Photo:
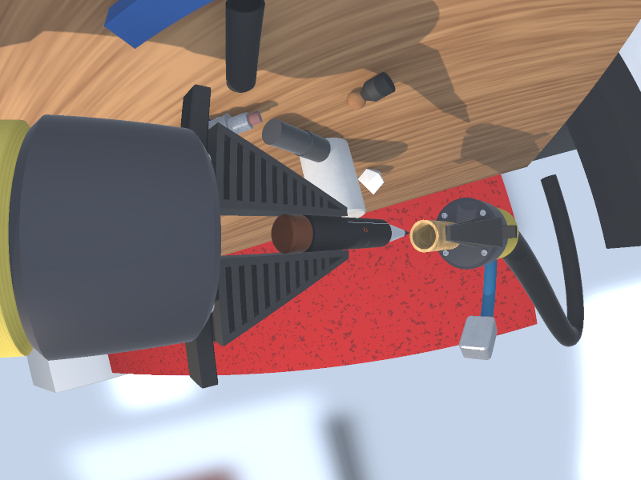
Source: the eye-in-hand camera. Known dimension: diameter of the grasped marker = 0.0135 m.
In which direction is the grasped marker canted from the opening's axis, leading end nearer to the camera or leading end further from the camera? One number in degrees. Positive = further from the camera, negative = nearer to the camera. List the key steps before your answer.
If it were straight, the grasped marker would be seen about 29° from end-on
It's seen about 27° from end-on
Its rear end leans 29 - 27 = 2° nearer to the camera, so its leading end points further from the camera
Answer: 2
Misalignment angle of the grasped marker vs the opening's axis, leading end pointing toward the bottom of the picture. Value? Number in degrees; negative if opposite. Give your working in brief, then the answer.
Leading end at [408, 233]
50 mm back along its center line: [355, 233]
If it were straight, that would be at [351, 233]
The difference has a component of 0.1 px toward the bottom of the picture
At about 2.29 px/mm, that's 0.1 / 2.29 = 0.0 mm
Its rear end leans asin(0.0 / 50) = 0° that way
Answer: 0
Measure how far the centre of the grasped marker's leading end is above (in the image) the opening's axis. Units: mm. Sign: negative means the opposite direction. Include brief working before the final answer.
Leading end at [408, 233], opening at [423, 236]
Gap along the axis ≈ 17.2 mm
Pushed straight in, it lands at [421, 233]
Its miss has a component of 3.1 px toward the top of the picture
Scale that way ≈ 1.65 px/mm
Offset = 3.1 / 1.65 = 1.9 mm
Answer: 1.9
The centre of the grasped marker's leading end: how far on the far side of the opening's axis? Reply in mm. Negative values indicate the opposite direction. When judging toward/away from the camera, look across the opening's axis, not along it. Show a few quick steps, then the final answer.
Leading end at [408, 233], opening at [423, 236]
Gap along the axis ≈ 17.2 mm
Pushed straight in, it lands at [421, 233]
Its miss has a component of 2.1 px further from the camera
Scale that way ≈ 1.45 px/mm
Offset = 2.1 / 1.45 = 1.4 mm
Answer: 1.4
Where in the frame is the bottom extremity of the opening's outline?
[423, 249]
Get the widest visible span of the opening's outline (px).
27
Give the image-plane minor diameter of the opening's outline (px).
23
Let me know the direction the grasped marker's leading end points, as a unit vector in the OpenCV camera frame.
[0.68, -0.02, 0.73]
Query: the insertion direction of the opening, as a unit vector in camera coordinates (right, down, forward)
[0.71, -0.02, 0.70]
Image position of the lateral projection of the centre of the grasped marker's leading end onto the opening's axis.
[410, 236]
